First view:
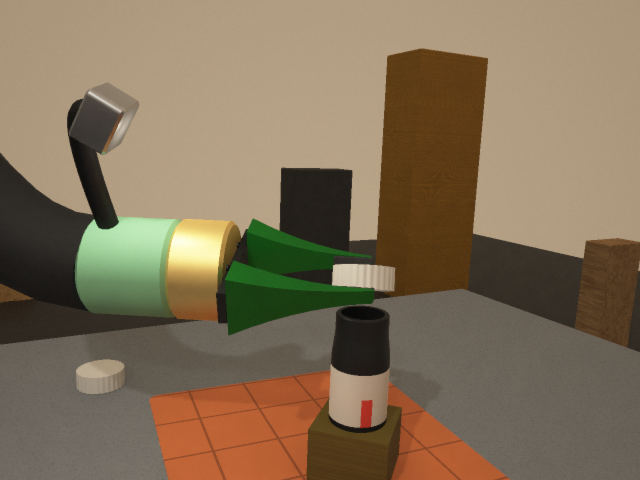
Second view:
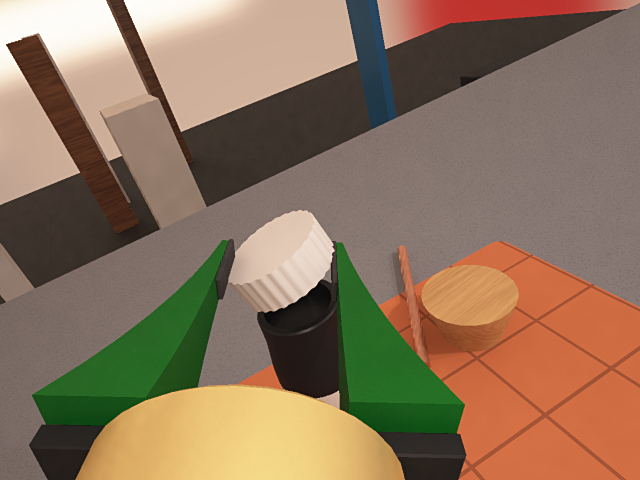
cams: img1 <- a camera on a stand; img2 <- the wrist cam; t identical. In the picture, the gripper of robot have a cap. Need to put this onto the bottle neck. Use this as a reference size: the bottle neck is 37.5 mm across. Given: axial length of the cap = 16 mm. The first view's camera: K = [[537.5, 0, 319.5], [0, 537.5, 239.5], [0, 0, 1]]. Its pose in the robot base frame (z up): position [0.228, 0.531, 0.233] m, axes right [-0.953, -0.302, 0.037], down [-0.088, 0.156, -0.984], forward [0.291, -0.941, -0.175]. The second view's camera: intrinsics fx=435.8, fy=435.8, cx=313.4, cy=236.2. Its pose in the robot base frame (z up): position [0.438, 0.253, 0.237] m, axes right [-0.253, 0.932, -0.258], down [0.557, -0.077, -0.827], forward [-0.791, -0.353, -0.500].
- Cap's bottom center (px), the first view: (363, 289)
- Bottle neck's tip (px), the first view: (362, 313)
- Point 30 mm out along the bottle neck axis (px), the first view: (365, 271)
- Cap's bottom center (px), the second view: (290, 272)
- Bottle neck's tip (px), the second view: (297, 303)
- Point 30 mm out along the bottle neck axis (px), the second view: (276, 248)
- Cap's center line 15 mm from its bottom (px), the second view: (270, 246)
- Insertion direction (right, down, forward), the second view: [0.26, 0.83, 0.50]
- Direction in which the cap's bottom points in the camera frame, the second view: [0.53, 0.73, 0.44]
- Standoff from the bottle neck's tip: 17 mm
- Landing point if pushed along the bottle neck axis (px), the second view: (301, 303)
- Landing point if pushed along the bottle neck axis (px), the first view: (361, 313)
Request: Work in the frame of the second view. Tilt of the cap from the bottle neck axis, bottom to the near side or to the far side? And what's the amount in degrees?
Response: Near side, 5°
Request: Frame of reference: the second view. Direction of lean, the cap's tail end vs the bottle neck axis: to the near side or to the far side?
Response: Far side
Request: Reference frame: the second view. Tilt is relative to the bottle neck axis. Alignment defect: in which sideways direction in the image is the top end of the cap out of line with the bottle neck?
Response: Left
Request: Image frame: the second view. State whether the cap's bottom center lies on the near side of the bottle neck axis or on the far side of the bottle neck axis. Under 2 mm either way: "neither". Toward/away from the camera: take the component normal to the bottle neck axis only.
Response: neither
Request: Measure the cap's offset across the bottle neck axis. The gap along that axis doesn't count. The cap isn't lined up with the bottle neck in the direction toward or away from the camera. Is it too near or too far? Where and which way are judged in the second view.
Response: Too near
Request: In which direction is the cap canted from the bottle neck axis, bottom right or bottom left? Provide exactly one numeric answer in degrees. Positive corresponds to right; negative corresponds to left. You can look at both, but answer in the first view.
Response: 1
